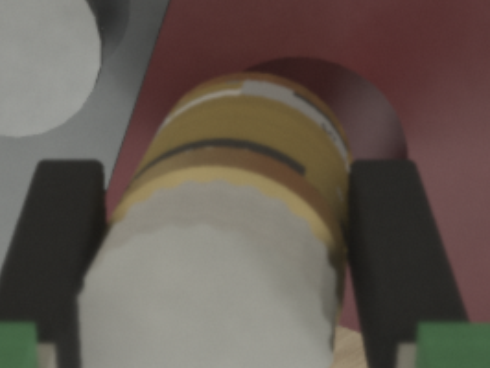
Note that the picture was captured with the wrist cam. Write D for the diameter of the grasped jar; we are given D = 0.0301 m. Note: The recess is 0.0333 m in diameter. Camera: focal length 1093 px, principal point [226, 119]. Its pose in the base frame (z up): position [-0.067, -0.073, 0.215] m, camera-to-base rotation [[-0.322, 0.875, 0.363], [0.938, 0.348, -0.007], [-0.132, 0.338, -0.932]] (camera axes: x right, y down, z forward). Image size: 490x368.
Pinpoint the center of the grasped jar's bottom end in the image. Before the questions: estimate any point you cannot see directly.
[254, 162]
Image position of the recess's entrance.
[299, 159]
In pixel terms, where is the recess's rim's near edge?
[324, 59]
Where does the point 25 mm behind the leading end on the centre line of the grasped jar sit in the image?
[233, 233]
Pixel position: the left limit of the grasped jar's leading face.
[171, 142]
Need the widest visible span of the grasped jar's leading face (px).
171
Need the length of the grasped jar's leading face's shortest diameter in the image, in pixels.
156
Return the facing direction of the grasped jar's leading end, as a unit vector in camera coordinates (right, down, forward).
[0.13, -0.34, 0.93]
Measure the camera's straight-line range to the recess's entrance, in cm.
17.0 cm
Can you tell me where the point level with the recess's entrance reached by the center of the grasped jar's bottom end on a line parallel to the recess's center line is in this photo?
[256, 154]
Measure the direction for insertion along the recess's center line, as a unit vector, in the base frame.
[0.00, 0.00, -1.00]
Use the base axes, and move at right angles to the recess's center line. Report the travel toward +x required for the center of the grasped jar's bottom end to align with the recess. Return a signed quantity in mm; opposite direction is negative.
-1.7
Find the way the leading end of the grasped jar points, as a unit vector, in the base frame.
[0.00, 0.00, -1.00]
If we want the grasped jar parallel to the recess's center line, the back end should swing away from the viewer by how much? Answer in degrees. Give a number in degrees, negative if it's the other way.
0
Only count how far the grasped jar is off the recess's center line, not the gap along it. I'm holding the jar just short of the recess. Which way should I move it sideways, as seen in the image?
Right.
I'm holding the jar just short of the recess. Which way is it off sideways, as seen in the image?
Left.
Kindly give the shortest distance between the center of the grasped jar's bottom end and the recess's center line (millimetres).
6.7
